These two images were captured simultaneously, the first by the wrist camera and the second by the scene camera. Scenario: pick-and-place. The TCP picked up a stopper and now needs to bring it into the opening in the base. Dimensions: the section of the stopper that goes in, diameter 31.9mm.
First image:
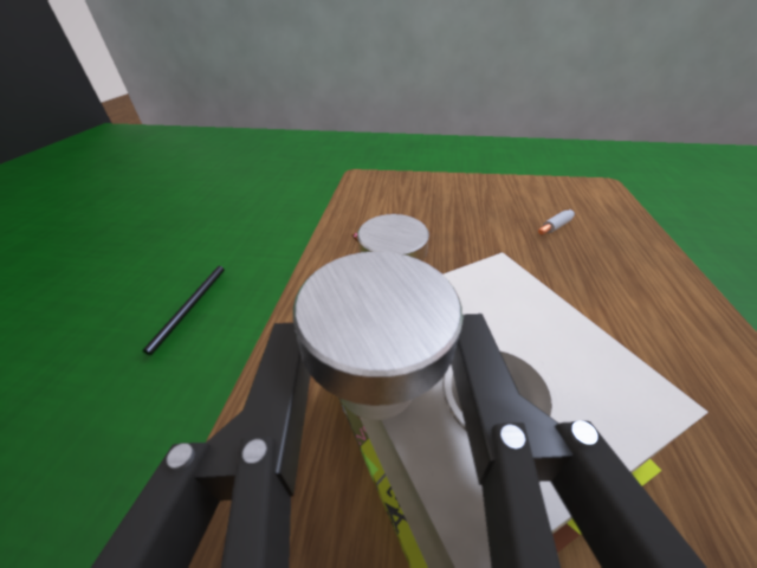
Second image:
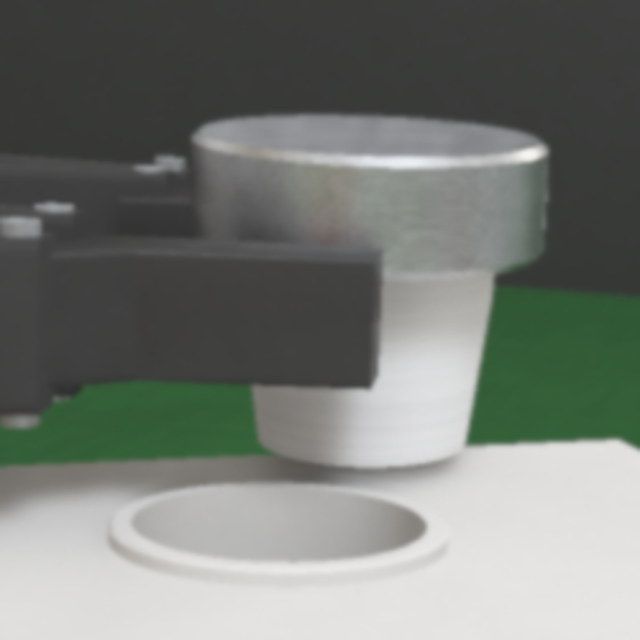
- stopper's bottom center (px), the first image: (376, 382)
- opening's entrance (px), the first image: (500, 389)
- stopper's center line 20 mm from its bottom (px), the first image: (377, 345)
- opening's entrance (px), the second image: (280, 522)
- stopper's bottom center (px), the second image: (362, 438)
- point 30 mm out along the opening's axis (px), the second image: (288, 251)
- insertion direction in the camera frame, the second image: [-0.05, 0.99, 0.16]
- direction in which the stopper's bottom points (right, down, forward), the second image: [-0.04, 0.98, 0.20]
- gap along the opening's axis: 0.8 mm
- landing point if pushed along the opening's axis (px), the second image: (361, 444)
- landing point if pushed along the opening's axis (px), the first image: (376, 383)
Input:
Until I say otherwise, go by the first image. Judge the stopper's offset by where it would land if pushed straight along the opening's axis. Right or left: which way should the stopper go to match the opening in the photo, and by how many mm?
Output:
Right, 40.6 mm
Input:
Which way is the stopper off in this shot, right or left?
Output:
It's off to the left.
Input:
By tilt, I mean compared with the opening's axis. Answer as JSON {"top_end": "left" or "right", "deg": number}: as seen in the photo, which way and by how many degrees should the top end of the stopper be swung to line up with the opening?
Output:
{"top_end": "left", "deg": 3}
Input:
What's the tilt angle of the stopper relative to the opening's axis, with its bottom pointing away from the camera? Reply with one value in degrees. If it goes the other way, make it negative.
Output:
-1
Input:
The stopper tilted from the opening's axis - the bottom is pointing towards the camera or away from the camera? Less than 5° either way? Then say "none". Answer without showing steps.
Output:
none
